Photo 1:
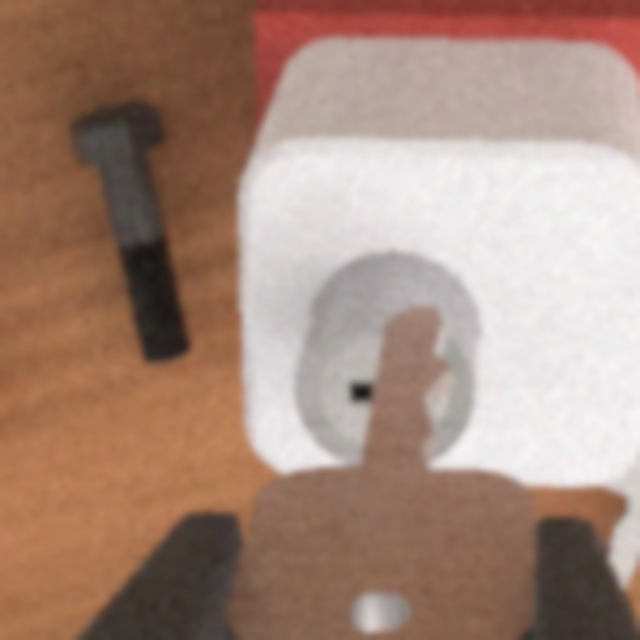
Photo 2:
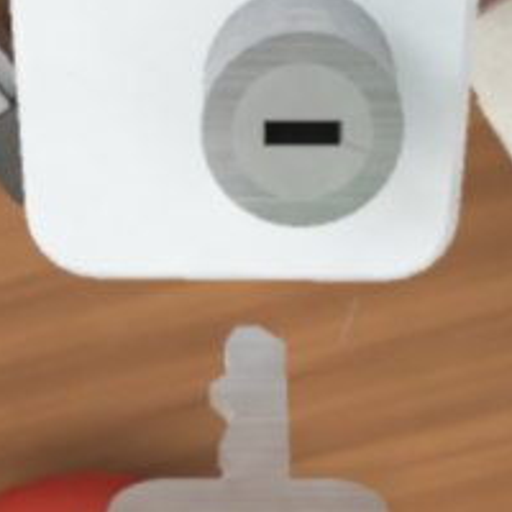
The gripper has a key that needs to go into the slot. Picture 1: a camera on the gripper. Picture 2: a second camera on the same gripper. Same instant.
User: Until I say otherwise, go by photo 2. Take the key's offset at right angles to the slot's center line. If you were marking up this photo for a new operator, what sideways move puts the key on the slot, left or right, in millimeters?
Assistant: Right, 5.3 mm
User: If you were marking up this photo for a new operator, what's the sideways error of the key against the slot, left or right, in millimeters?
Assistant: Left, 5.3 mm
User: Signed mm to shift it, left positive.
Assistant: -5.3 mm
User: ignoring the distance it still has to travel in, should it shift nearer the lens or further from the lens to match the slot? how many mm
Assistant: nearer the lens, 14.1 mm
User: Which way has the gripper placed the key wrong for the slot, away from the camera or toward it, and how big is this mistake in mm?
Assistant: Away from the camera, 14.1 mm.
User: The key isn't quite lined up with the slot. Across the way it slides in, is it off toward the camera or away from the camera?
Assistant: away
